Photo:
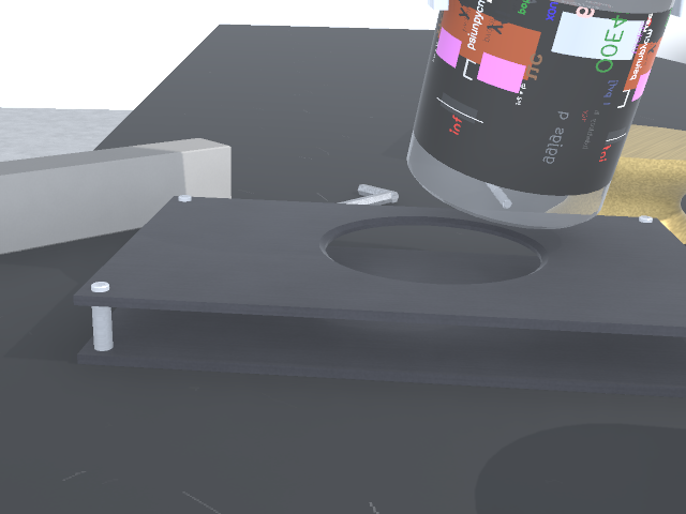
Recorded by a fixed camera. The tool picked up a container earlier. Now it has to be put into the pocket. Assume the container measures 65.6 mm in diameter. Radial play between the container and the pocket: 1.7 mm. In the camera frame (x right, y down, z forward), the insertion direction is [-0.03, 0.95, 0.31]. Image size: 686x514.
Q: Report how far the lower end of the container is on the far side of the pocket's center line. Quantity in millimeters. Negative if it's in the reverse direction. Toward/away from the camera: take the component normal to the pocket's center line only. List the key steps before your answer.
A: Lower end at (502, 182), pocket at (432, 246)
Gap along the axis ≈ 18.1 mm
Pushed straight in, it lands at (498, 234)
Its miss has a component of 16.3 px away from the camera
Scale that way ≈ 0.85 px/mm
Offset = 16.3 / 0.85 = 19.2 mm
Final answer: 19.2
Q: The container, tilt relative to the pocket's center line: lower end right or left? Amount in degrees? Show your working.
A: Lower end at (502, 182)
50 mm back along its center line: (544, 36)
If it were straight, that would be at (516, 27)
The difference has a component of 27.4 px right
At about 3.29 px/mm, that's 27.4 / 3.29 = 8.3 mm
Its upper end leans asin(8.3 / 50) = 10° that way, so its lower end points left
Final answer: left, 10°
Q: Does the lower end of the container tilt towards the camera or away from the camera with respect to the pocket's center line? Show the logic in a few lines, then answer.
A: If it were straight, the container would be seen about 77° from end-on
It's seen about 66° from end-on
Its upper end leans 77 - 66 = 11° towards the camera, so its lower end points away from the camera
Final answer: away
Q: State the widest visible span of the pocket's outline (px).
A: 217 px
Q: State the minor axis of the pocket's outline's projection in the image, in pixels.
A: 63 px
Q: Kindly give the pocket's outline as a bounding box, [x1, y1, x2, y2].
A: [325, 217, 542, 282]
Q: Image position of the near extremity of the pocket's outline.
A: (425, 280)
